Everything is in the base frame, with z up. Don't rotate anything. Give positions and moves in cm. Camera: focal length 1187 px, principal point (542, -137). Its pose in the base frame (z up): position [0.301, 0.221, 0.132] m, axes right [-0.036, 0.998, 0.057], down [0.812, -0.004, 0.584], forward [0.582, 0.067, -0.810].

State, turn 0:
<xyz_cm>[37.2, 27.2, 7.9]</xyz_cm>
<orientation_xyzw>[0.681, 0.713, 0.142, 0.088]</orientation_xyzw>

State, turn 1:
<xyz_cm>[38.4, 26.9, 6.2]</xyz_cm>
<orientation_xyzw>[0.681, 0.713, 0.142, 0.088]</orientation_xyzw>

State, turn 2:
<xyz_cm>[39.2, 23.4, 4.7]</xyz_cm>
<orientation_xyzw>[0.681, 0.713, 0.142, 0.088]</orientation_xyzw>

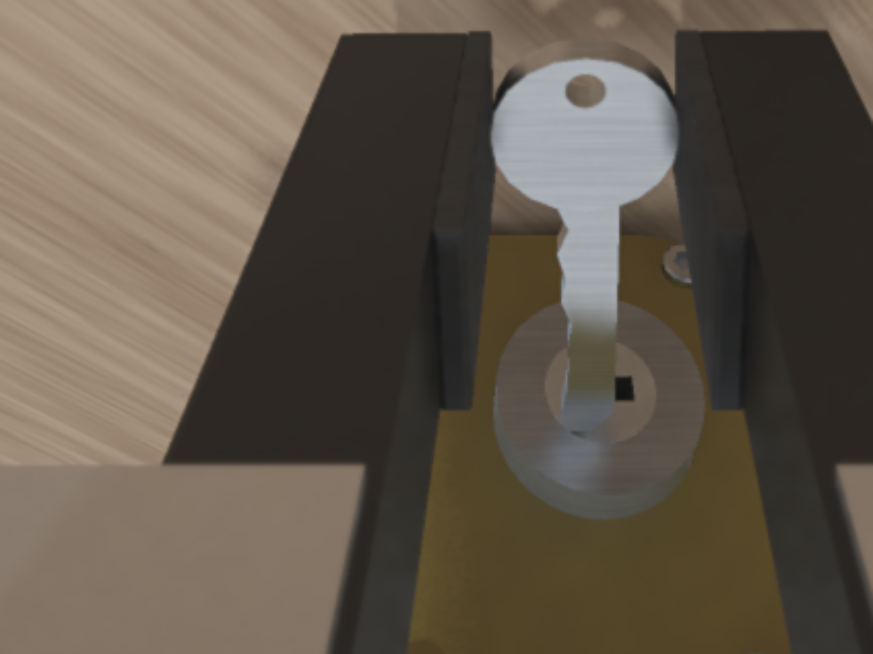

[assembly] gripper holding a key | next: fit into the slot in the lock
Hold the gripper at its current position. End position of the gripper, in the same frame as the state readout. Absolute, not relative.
[39.2, 23.4, 4.7]
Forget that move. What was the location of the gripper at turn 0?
[37.2, 27.2, 7.9]
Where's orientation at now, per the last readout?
[0.681, 0.713, 0.142, 0.088]
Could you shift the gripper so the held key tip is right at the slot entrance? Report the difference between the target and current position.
[0.1, 0.3, -0.4]
